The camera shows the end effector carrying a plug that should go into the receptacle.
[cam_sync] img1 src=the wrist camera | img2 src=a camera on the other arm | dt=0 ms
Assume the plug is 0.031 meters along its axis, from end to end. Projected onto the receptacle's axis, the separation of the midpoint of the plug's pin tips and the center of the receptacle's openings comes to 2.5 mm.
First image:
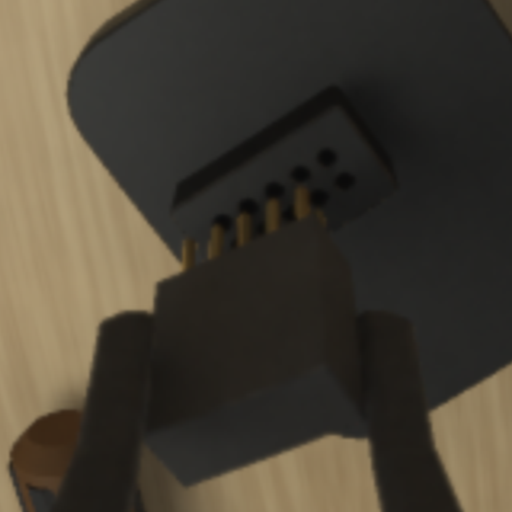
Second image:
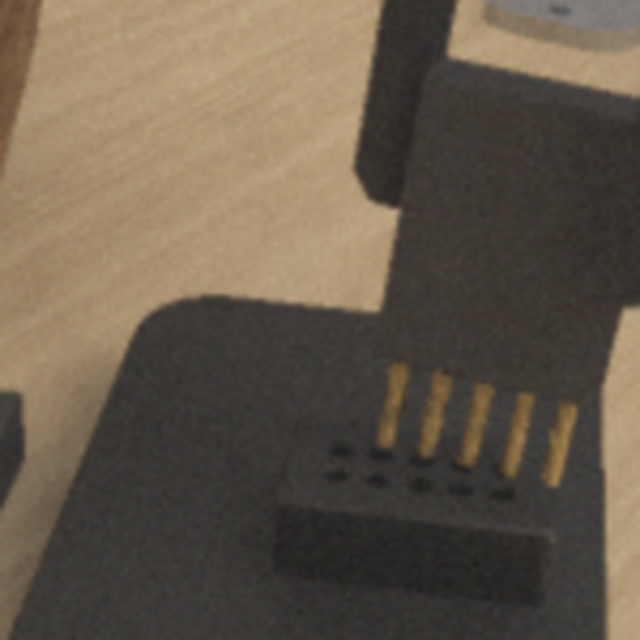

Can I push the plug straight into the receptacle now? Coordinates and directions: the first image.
No. Tilt the plug's back end 11° toward the camera, pivoting on its tip. Roll it 6° counterclockwise, as seen from its back end. Move the plug 3.2 mm right and 2.2 mm toward the camera. Then slide it straight in.
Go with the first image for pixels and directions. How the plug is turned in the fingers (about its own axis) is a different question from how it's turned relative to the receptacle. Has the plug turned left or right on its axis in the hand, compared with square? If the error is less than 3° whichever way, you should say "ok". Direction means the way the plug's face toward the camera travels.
left
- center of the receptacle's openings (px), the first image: [283, 203]
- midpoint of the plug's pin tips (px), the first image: [253, 229]
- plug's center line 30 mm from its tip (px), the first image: [252, 421]
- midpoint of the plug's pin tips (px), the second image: [469, 453]
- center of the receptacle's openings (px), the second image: [420, 471]
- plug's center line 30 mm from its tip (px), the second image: [547, 106]
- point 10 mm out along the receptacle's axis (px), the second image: [431, 373]
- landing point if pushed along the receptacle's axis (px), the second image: [466, 477]
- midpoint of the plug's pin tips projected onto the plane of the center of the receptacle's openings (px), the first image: [253, 220]
